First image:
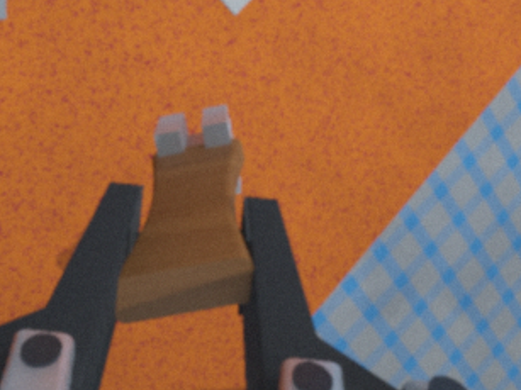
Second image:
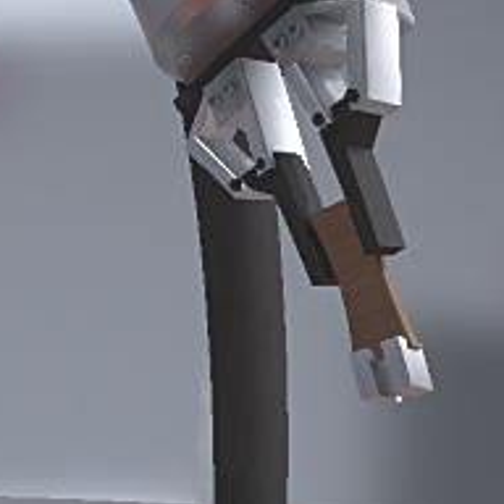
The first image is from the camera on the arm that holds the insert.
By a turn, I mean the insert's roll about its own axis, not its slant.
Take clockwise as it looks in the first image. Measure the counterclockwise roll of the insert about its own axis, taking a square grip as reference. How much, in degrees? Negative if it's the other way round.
17

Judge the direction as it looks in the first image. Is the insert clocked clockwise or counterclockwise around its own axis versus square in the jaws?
counterclockwise

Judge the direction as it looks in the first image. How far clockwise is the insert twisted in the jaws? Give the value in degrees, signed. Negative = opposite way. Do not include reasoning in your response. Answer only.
-17
